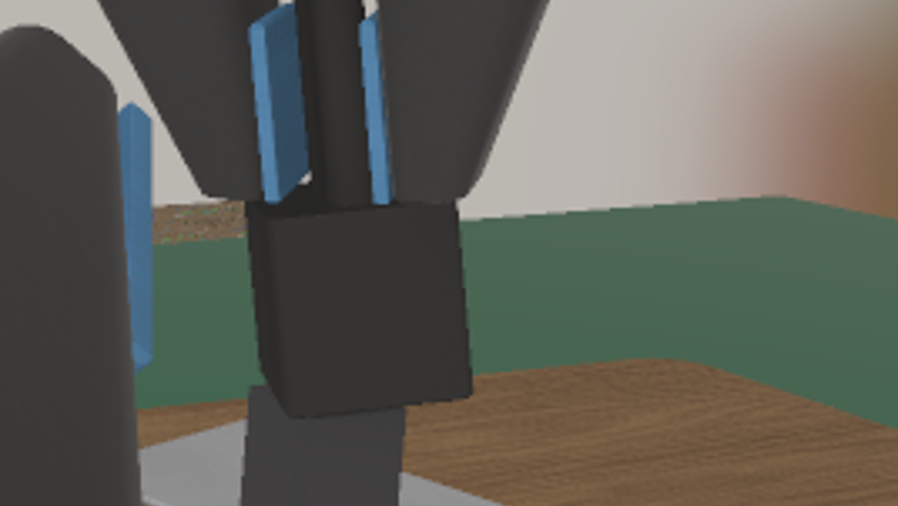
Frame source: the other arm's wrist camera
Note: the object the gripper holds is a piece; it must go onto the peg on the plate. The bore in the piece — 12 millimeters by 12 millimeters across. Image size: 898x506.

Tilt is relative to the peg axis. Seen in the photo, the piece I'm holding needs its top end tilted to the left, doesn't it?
No
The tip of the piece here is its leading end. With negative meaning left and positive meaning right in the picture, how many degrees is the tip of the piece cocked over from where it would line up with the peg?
10°
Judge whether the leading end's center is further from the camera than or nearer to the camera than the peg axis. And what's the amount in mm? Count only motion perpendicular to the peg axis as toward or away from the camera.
1 mm nearer
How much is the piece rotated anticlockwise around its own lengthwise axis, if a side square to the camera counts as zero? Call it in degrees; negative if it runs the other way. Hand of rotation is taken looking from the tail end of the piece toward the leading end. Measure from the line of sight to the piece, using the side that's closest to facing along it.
11
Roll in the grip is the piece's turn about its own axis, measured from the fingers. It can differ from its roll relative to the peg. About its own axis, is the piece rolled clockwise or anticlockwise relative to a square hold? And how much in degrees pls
27 degrees anticlockwise
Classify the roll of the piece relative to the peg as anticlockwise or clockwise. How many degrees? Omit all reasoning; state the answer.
26 degrees clockwise
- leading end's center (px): [362, 383]
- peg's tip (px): [327, 397]
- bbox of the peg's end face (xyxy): [249, 377, 406, 419]
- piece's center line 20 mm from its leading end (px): [344, 185]
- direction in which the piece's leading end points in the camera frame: [0.10, 0.99, 0.08]
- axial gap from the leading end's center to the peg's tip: 2 mm
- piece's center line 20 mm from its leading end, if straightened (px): [379, 184]
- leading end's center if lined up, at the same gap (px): [328, 376]
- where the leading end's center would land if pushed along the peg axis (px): [360, 404]
